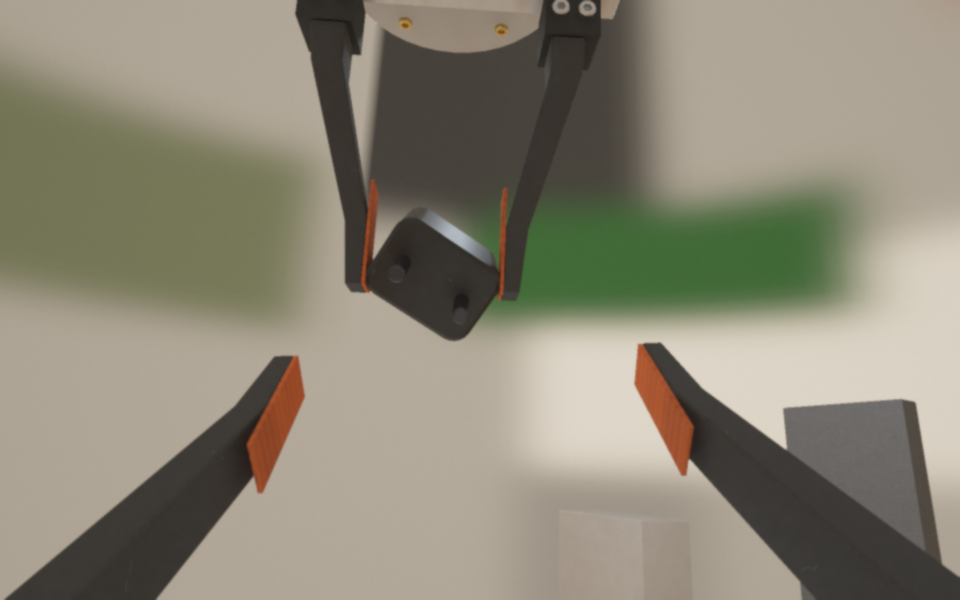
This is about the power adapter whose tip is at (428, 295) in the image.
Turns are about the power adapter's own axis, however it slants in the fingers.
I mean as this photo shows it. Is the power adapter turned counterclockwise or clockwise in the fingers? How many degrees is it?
Clockwise, 31.0°
